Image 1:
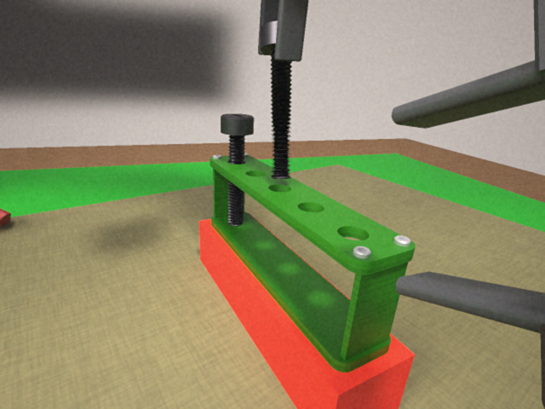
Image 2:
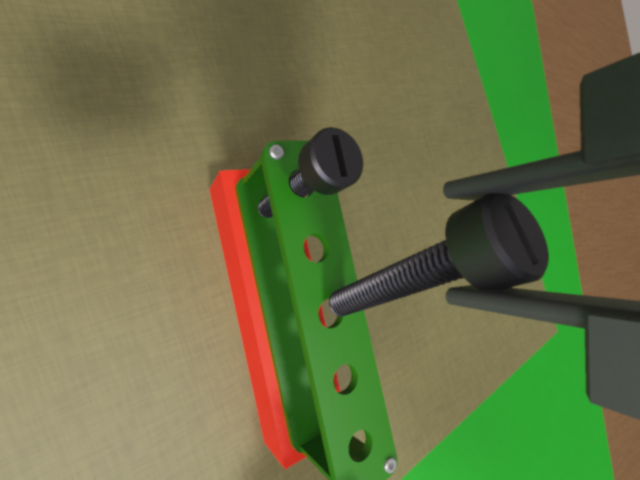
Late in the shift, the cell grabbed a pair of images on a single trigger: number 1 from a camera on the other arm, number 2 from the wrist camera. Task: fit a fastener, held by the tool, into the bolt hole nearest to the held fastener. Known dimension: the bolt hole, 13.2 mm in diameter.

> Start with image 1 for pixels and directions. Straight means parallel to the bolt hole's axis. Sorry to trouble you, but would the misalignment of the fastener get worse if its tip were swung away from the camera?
No

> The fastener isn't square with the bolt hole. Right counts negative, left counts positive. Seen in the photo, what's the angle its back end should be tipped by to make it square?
-3.9°

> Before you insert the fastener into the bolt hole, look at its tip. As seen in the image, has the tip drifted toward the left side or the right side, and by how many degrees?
The right side, 3.9 degrees

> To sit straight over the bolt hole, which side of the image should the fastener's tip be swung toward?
Left

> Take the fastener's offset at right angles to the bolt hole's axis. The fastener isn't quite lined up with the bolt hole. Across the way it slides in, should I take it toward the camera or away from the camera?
toward

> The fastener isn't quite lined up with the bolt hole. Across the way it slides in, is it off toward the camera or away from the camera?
away

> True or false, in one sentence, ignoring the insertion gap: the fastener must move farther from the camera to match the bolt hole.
False, it must not move farther from the camera.
